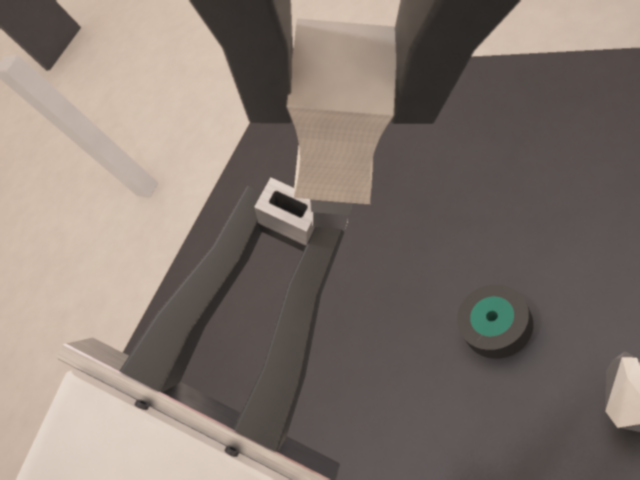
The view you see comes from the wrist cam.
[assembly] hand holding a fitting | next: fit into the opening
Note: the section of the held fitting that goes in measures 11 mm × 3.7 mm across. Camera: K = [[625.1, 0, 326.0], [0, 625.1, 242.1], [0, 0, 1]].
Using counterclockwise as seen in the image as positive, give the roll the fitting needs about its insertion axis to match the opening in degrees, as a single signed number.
-21
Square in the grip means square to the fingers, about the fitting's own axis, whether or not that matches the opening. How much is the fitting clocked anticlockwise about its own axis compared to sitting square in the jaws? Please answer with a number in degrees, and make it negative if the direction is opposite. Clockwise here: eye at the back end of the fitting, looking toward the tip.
-5
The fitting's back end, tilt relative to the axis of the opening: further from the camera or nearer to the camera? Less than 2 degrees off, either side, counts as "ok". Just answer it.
ok
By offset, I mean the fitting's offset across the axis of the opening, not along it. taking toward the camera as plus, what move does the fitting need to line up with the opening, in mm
-6 mm
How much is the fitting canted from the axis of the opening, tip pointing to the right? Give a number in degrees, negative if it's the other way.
0
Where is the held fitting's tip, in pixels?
[329, 222]
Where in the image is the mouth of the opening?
[288, 204]
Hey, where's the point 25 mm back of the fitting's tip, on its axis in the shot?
[332, 194]
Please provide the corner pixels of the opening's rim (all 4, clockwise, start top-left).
[274, 189], [309, 205], [302, 219], [267, 202]
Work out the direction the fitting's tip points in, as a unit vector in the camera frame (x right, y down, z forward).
[-0.02, 0.29, 0.96]
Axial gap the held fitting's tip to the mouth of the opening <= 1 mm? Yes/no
Yes
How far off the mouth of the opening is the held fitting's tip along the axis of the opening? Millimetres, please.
0 mm
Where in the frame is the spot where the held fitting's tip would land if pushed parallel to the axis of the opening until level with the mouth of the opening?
[329, 222]
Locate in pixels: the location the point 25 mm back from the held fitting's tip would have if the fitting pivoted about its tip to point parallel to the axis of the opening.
[332, 194]
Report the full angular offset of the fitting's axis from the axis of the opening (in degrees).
0
